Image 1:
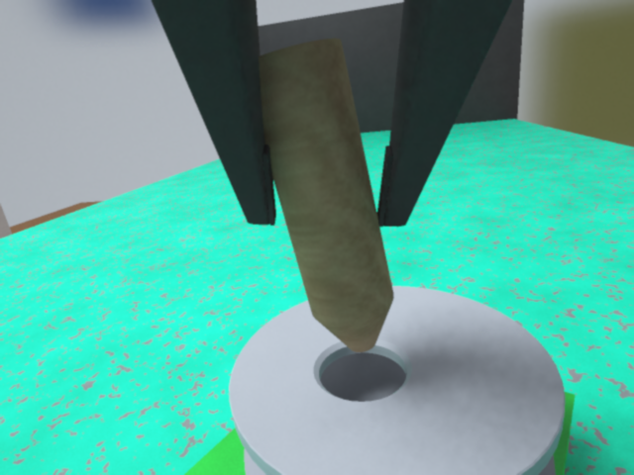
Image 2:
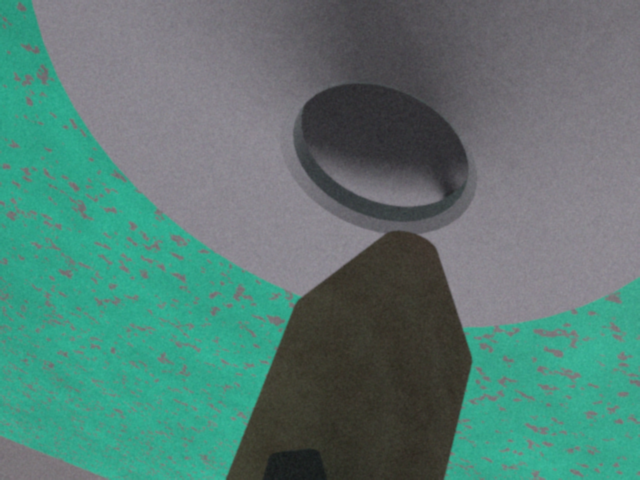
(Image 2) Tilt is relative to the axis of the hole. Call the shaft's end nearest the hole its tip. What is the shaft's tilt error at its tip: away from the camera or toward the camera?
The tip is off by 8° toward the camera.

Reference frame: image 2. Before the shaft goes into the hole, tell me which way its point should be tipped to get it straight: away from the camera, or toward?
Away

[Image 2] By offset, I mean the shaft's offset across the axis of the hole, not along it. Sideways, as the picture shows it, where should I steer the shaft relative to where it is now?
Further left

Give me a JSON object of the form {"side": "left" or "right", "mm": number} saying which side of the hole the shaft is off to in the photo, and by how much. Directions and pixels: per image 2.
{"side": "right", "mm": 9.7}

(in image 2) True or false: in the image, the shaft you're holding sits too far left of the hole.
False

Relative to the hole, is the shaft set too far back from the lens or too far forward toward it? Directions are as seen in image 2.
Too far forward toward the lens, 4.0 mm.

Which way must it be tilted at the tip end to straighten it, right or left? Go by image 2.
right
